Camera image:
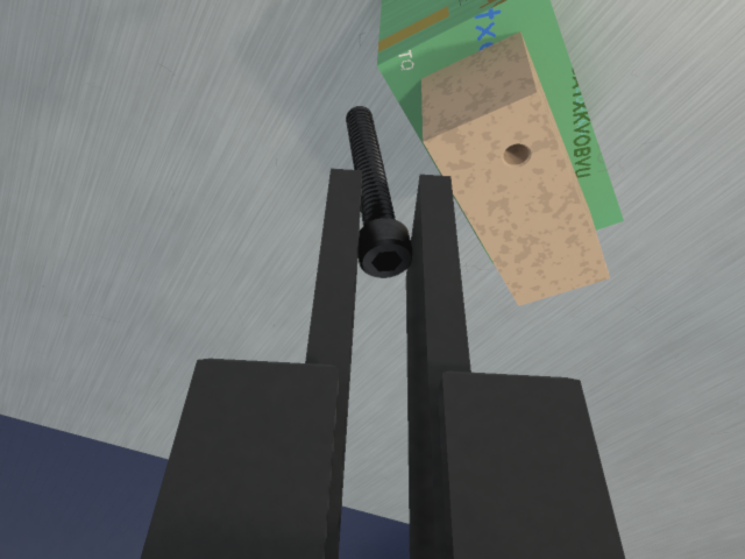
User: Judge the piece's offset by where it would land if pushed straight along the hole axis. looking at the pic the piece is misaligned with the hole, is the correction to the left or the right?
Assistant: to the right

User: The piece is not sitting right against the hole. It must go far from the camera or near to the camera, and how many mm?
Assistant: Far from the camera, by 20.7 mm.

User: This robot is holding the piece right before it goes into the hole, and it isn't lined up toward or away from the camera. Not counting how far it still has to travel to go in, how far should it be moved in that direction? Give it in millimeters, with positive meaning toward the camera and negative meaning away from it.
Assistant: -20.7 mm

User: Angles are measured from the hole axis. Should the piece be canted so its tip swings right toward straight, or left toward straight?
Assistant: Right

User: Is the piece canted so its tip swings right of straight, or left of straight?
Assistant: Left
